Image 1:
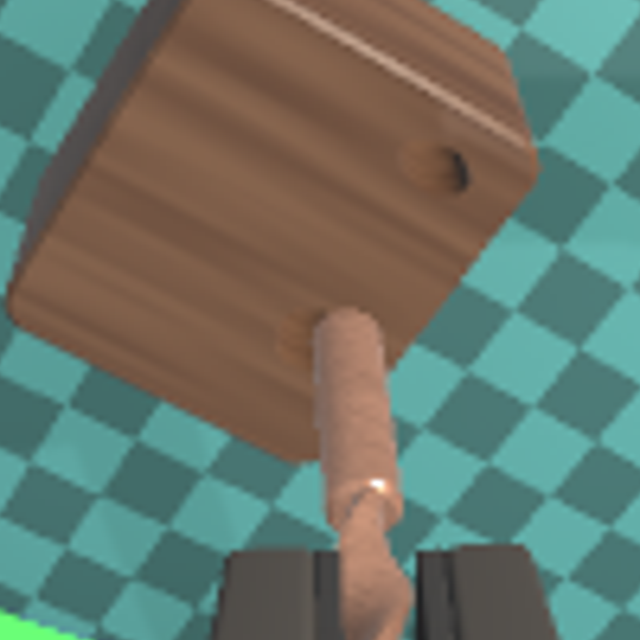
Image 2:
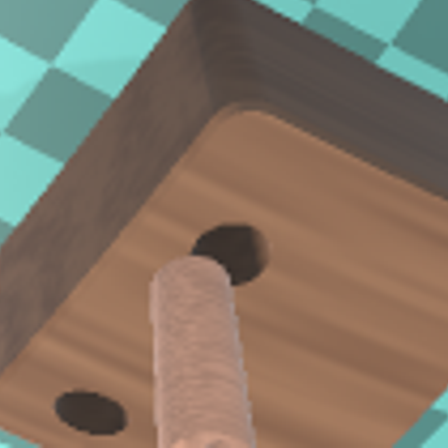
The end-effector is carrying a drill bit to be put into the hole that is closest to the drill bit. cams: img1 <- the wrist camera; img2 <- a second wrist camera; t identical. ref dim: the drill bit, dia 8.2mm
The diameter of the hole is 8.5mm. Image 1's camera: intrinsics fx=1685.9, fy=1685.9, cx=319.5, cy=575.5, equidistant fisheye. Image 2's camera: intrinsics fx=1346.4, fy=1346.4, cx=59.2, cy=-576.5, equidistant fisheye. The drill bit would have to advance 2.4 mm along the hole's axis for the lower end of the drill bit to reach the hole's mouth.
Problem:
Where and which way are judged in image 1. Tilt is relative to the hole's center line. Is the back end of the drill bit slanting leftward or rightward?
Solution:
It slants rightward.
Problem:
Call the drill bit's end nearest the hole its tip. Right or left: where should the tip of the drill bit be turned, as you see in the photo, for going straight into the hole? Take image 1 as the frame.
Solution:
right
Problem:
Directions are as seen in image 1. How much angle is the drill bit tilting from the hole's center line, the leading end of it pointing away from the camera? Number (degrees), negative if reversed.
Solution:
-3.9
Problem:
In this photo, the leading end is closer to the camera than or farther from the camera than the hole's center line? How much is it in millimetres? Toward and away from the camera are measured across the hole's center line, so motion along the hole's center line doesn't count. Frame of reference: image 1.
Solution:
Closer, 1.8 mm
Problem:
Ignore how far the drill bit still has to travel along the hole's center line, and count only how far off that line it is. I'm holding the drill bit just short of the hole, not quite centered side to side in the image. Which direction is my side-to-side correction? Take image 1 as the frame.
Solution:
Leftward.
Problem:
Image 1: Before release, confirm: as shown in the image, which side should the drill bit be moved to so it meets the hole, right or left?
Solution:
Left
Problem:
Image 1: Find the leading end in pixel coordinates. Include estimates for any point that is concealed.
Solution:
[346, 335]
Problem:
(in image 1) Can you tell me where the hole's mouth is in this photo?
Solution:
[309, 339]
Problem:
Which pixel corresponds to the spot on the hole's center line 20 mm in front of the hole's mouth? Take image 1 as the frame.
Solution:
[311, 431]
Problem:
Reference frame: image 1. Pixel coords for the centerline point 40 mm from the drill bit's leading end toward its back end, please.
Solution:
[369, 560]
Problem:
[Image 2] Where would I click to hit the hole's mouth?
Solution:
[230, 255]
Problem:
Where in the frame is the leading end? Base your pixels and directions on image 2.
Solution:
[190, 284]
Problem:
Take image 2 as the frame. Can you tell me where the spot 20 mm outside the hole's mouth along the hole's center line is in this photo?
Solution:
[253, 368]
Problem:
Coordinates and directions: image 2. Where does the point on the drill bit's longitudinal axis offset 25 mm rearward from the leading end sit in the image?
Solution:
[203, 421]
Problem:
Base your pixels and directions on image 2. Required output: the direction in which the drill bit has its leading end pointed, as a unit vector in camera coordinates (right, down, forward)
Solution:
[0.04, 0.09, 1.00]
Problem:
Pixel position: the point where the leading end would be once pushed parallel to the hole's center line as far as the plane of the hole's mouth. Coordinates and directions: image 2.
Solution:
[188, 271]
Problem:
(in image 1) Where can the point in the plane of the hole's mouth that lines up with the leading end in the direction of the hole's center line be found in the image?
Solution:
[345, 325]
